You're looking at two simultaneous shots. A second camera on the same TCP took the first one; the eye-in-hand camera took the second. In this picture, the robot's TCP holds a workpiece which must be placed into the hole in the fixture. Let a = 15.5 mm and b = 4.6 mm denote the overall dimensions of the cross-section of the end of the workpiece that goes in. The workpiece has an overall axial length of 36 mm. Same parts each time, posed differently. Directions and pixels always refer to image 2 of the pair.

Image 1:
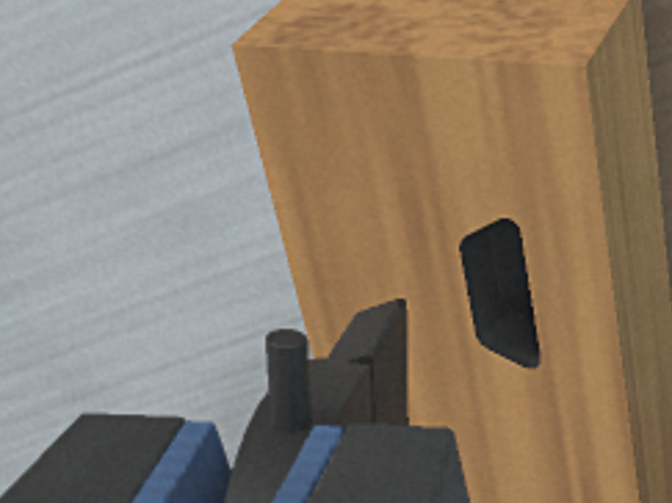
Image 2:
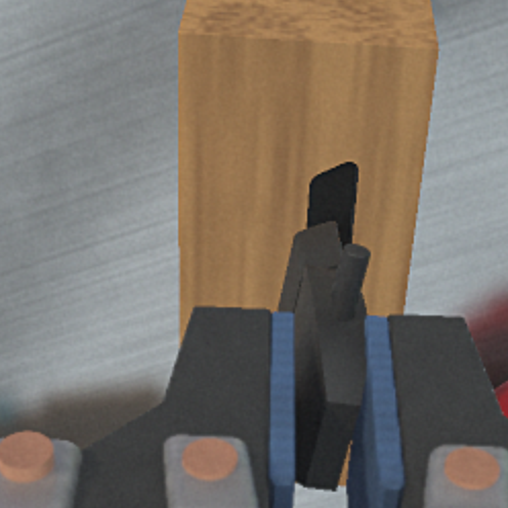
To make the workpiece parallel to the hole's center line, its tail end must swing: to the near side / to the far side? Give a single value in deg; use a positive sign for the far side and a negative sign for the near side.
+4
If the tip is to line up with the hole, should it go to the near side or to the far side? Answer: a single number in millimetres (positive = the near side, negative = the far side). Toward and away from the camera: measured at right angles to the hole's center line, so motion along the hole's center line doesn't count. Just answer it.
-5
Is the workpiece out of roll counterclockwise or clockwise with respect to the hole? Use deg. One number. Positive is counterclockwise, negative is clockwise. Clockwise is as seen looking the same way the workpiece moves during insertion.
-9
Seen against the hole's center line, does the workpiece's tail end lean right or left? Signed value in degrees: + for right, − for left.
+5

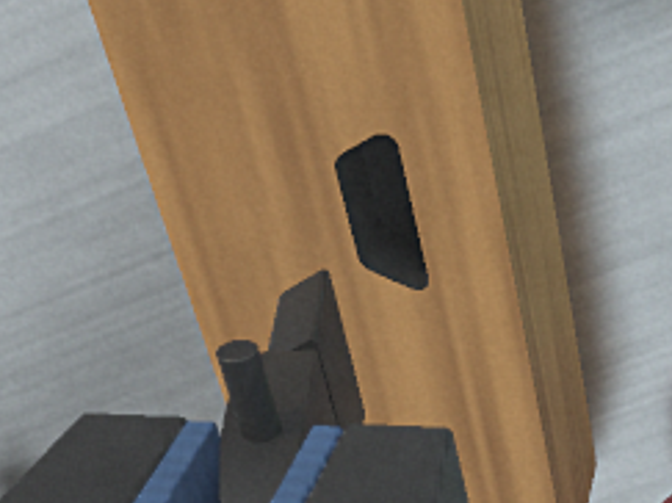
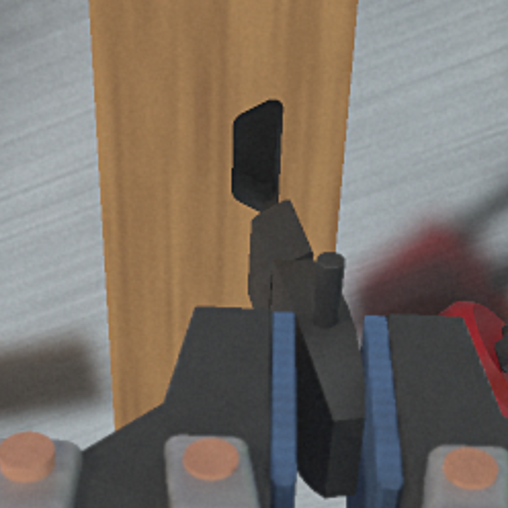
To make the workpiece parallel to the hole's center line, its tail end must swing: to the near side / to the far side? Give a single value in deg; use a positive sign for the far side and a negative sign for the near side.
-1
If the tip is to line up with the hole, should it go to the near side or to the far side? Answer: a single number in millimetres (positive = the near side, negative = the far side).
0
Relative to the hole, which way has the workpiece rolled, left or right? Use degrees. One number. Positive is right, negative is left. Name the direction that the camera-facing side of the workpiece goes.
+1
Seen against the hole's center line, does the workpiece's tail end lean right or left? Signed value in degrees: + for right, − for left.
+9

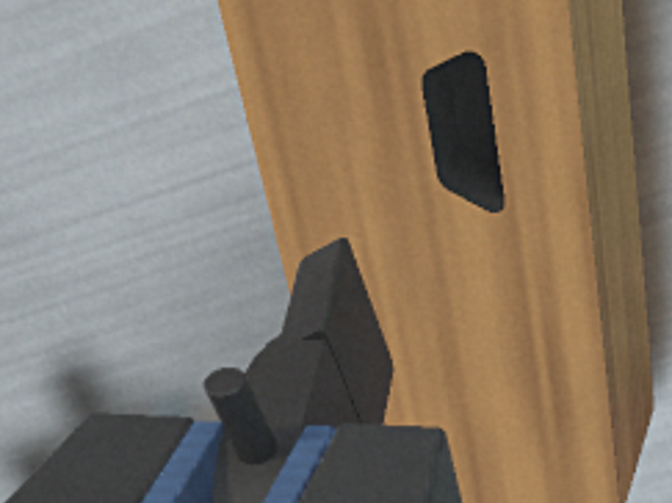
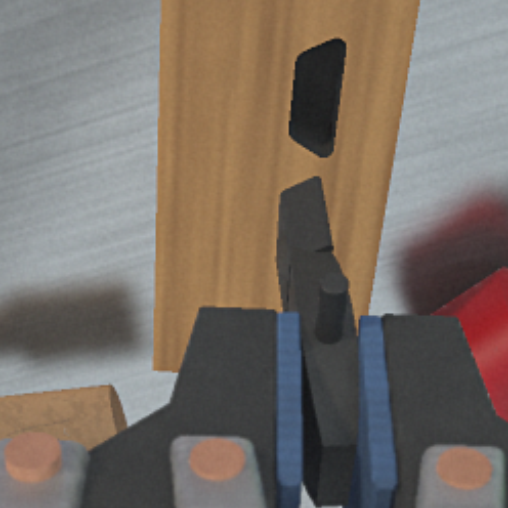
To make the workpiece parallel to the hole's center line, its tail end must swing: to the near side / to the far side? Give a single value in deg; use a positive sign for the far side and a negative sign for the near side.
-11
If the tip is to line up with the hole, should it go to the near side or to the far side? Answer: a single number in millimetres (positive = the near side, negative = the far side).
+1
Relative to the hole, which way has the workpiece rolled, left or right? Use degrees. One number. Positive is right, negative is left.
-3
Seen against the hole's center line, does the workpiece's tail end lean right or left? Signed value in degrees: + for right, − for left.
+5

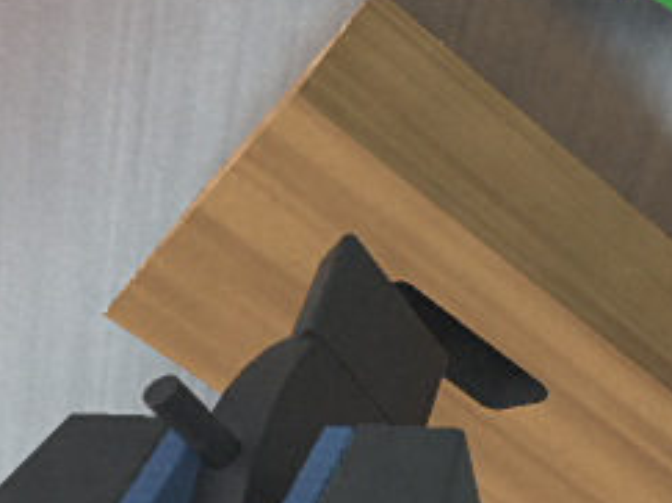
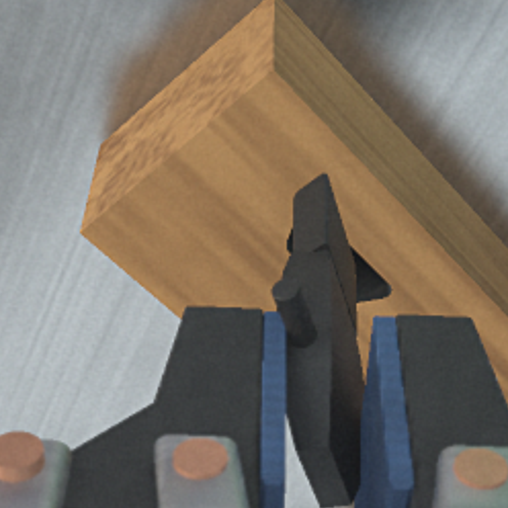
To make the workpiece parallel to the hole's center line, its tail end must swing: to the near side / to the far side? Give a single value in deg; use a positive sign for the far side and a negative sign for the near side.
-12
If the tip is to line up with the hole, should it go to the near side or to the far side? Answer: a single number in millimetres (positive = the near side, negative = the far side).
-12
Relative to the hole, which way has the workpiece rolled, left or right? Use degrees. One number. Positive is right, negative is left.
+27
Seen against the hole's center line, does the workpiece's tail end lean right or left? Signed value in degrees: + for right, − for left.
-2

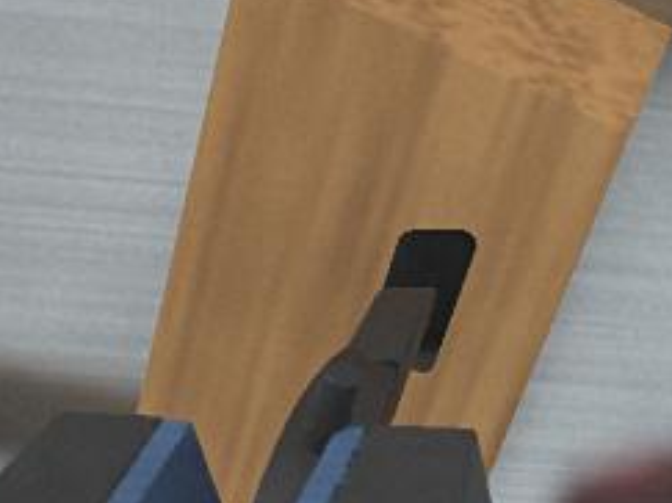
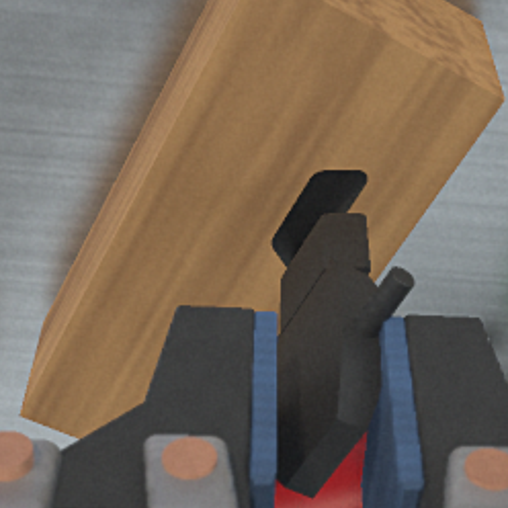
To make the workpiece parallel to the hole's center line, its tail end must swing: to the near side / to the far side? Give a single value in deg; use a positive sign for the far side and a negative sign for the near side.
0
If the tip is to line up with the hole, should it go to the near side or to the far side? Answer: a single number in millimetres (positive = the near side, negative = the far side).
-1
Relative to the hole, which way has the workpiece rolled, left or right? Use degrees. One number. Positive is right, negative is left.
0
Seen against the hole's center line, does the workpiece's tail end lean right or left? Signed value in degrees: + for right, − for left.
0

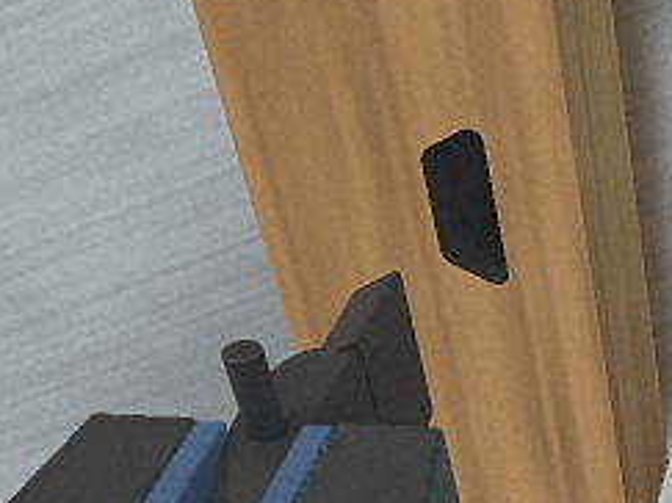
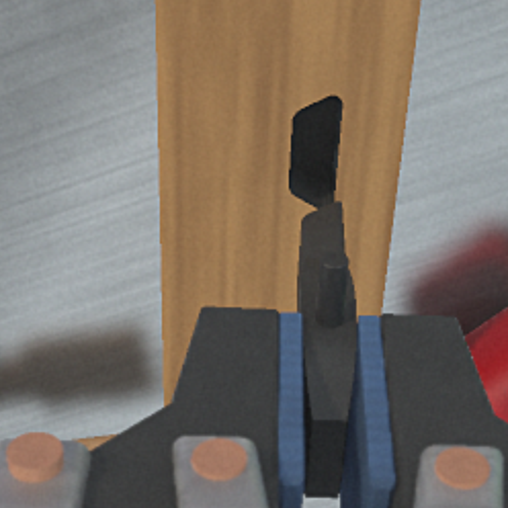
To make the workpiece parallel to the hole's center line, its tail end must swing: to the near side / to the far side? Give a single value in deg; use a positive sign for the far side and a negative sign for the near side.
0
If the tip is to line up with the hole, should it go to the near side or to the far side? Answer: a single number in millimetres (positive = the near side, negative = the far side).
0
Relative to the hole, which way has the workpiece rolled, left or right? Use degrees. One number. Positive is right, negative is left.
0
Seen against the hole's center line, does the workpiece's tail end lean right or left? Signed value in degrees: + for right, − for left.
0
